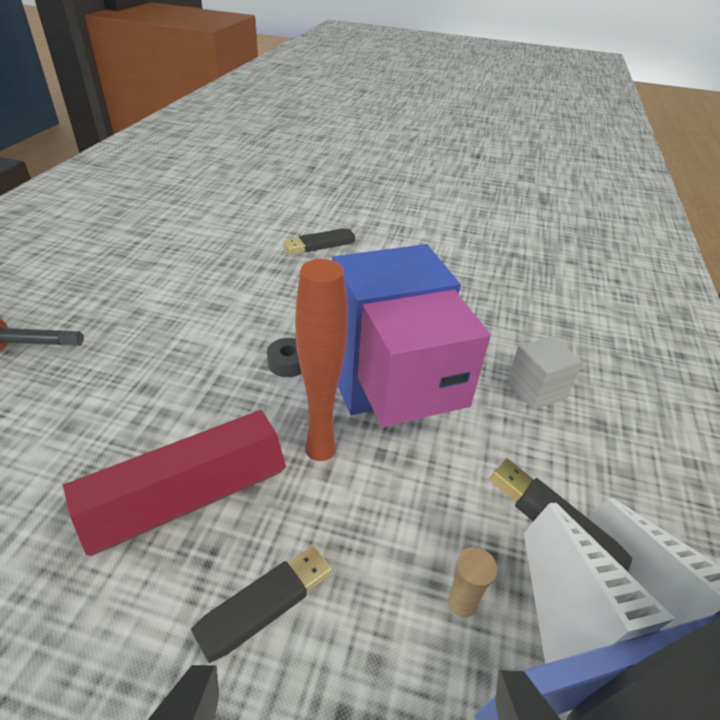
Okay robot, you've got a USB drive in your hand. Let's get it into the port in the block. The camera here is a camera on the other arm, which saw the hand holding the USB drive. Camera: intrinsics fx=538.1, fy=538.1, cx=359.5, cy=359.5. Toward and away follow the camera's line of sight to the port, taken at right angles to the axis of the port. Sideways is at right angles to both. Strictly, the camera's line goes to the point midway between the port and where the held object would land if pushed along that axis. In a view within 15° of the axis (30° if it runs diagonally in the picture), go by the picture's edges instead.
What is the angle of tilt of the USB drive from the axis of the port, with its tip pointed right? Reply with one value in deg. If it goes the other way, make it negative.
-18
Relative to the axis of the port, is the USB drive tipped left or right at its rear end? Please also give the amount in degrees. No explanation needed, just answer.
18 degrees right
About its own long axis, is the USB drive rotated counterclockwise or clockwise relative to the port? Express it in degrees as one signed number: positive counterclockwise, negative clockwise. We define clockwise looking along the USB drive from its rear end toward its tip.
-19
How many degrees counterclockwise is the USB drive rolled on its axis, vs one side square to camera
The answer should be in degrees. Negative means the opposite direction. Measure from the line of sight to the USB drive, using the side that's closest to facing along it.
35
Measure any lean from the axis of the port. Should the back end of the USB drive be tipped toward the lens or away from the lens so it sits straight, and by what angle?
Toward the lens, 27°
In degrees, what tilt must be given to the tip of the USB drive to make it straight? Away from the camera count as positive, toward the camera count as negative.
+27°
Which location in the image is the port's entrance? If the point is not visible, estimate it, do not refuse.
(454,379)
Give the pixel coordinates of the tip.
(497,467)
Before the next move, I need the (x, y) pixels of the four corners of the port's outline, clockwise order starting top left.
(442,378), (469,372), (466,381), (440,386)
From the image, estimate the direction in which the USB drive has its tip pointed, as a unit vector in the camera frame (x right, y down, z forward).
[-0.73, -0.60, 0.31]
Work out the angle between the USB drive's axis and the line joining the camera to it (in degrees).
90
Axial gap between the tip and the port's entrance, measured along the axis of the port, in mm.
44 mm
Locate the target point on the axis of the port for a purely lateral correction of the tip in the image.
(509,462)
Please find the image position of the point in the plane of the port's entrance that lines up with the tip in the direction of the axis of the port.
(443,384)
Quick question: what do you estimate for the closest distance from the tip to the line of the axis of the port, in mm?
5
